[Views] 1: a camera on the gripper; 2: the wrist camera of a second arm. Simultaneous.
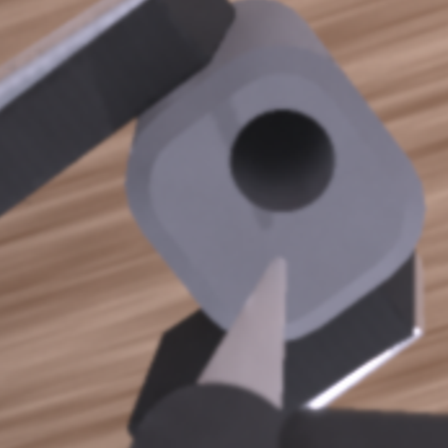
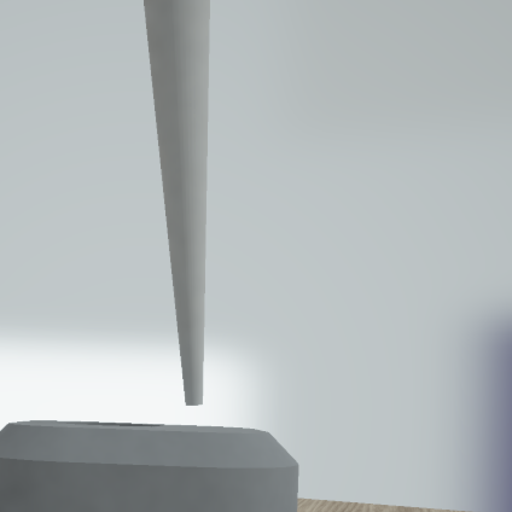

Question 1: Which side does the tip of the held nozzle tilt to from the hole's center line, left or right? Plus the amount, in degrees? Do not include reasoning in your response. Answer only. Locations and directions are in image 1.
right, 7.4°

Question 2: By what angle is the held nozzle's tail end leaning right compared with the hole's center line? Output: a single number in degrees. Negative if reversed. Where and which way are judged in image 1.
-7.4

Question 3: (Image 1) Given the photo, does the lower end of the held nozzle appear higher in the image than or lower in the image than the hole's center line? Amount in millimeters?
lower, 8.8 mm

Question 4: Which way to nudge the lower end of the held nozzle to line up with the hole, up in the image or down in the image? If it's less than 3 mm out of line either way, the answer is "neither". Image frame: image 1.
up

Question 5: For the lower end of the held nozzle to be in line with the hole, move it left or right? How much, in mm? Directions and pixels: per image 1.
right, 0.3 mm

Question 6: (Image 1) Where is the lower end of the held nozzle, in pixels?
[278, 264]

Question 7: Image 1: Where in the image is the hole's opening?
[282, 161]

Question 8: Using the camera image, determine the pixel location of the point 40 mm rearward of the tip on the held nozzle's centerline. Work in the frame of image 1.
[230, 423]

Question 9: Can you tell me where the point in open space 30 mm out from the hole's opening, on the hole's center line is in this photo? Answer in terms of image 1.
[308, 243]

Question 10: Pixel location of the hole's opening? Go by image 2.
[109, 424]

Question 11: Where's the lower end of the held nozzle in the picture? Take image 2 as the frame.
[194, 404]

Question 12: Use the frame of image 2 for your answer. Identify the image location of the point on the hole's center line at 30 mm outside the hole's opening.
[122, 69]

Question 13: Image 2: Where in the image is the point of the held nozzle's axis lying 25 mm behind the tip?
[179, 64]

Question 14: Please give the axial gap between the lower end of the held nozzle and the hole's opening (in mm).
1.9 mm

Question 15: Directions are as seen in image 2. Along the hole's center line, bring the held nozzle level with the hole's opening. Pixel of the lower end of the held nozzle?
[193, 429]

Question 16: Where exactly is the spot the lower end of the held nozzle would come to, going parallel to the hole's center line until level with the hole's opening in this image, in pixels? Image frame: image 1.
[277, 259]

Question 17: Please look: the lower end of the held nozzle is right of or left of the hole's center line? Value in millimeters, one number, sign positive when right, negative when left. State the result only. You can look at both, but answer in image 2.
+6.7

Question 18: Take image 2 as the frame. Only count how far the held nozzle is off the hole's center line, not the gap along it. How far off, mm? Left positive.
-6.7 mm

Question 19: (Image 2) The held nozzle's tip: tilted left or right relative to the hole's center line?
right

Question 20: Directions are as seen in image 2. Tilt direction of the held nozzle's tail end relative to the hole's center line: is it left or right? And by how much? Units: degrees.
left, 4.9°
